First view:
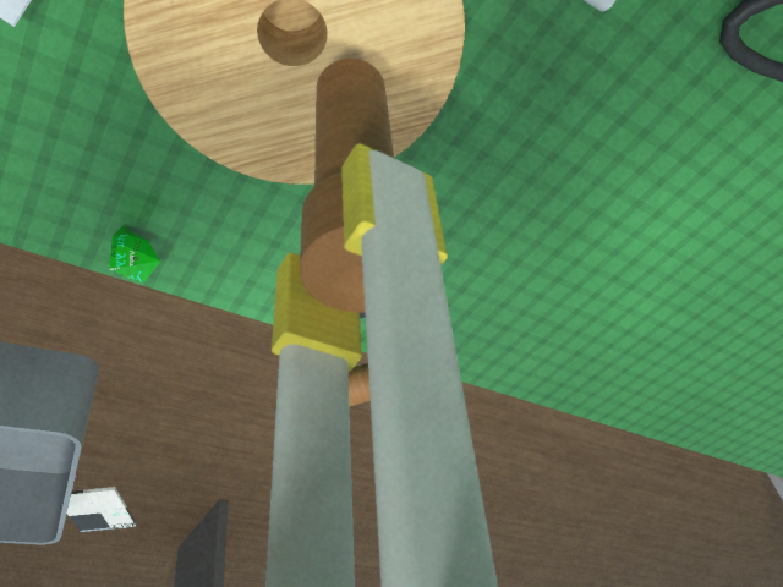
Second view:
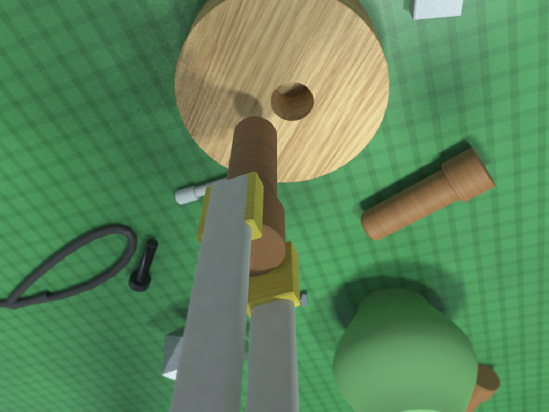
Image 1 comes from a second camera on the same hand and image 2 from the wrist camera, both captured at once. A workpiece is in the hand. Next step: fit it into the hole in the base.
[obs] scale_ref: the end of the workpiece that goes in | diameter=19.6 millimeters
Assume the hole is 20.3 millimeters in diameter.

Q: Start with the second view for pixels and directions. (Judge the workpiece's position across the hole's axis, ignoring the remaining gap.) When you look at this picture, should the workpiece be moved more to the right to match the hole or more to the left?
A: right
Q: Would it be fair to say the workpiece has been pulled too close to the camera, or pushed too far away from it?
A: pushed
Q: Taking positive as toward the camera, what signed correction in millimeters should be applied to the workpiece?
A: +8 mm
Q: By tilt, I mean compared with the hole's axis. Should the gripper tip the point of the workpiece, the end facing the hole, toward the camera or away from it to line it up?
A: Toward the camera
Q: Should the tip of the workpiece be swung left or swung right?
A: It should be swung right.
